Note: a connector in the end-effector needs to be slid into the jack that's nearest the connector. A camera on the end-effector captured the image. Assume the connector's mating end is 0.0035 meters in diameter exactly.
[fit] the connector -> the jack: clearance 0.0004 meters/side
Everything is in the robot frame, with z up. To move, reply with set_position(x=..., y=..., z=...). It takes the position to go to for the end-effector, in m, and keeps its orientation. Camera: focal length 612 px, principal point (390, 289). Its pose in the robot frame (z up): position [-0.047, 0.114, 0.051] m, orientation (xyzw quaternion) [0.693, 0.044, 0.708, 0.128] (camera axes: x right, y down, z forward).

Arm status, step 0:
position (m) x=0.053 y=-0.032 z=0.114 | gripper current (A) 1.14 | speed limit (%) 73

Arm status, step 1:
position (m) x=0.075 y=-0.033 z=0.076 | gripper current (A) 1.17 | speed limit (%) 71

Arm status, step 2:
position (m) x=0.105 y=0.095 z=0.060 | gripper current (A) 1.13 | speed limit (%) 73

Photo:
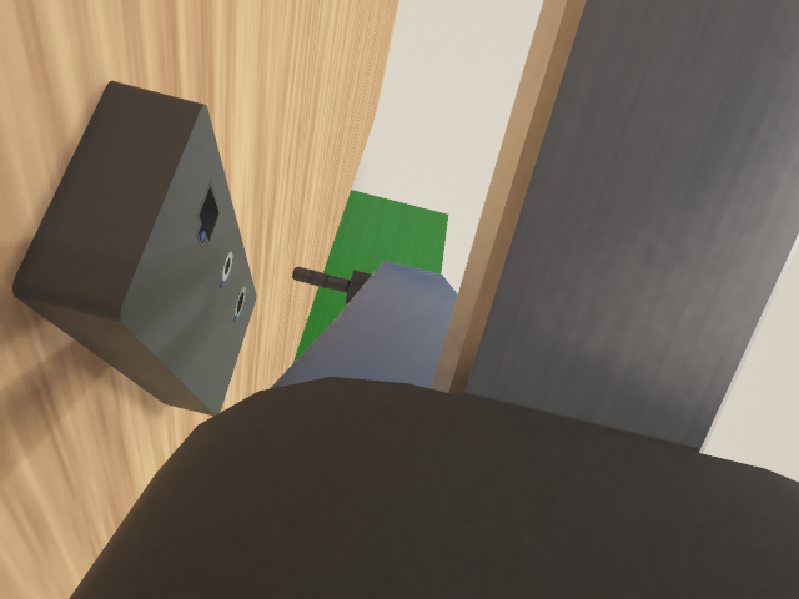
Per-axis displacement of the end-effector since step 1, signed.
x=0.030 y=0.128 z=-0.016

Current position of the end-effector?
x=0.105 y=0.095 z=0.060

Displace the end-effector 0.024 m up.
set_position(x=0.105, y=0.095, z=0.084)
